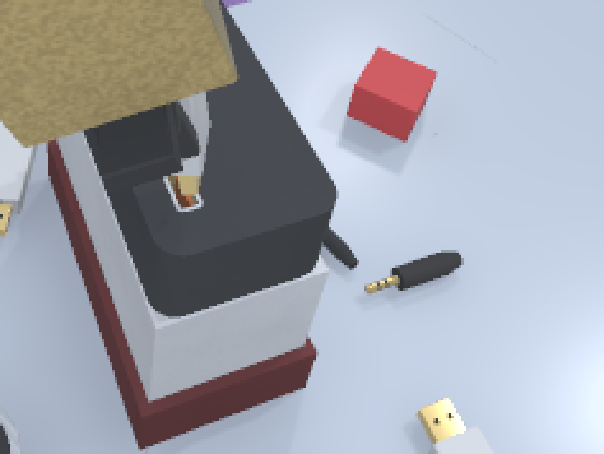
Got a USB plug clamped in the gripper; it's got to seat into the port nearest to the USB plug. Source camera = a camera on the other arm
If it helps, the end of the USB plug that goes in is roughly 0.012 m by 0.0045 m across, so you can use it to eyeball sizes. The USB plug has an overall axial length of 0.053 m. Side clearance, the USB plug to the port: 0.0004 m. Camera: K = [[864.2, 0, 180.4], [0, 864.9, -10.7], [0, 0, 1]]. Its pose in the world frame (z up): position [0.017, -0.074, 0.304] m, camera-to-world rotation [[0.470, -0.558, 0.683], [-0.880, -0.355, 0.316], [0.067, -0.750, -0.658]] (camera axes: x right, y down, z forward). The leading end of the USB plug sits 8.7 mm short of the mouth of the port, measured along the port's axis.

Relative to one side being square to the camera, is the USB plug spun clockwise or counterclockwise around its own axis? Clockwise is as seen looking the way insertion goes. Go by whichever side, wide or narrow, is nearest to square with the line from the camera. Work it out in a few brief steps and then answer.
Across its tip, its midline runs from (184, 176) to (200, 176)
Square to the camera, that would run from (184, 178) to (200, 175)
So it's rolled about 15° clockwise
Answer: Clockwise
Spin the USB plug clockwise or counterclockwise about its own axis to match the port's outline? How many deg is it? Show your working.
Across its tip, its midline runs from (184, 176) to (200, 176)
Matched to the port, that would run from (184, 179) to (200, 173)
So it's rolled about 29° clockwise
Answer: Counterclockwise, 29°
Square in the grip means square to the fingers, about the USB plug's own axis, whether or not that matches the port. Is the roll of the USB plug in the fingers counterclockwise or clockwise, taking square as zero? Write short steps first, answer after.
Across its tip, its midline runs from (184, 176) to (200, 176)
Square in the fingers, that would run from (184, 178) to (200, 175)
So it's rolled about 16° clockwise
Answer: Clockwise
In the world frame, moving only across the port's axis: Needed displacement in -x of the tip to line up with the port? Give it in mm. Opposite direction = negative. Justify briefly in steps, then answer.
Move right ≈ -2.6 mm, along [0.38, -0.93, 0.00]
Move away from the camera ≈ 2.2 mm, along [0.93, 0.38, 0.00]
x: -2.6 × 0.38 + 2.2 × 0.93 = 1.1 mm
Answer: -1.1
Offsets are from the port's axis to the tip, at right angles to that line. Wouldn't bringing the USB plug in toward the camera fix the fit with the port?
No
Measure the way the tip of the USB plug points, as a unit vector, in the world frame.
[0.08, -0.16, -0.98]
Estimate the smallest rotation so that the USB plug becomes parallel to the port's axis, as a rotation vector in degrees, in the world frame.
[9, 4, 0]
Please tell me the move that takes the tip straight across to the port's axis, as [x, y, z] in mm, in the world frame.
[1.1, 3.2, 0.0]
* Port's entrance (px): (181, 188)
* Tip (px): (192, 176)
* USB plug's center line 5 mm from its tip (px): (190, 165)
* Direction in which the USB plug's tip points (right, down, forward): [0.12, 0.75, 0.65]
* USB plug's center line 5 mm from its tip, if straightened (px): (194, 165)
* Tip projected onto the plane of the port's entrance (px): (190, 195)
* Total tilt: 10°
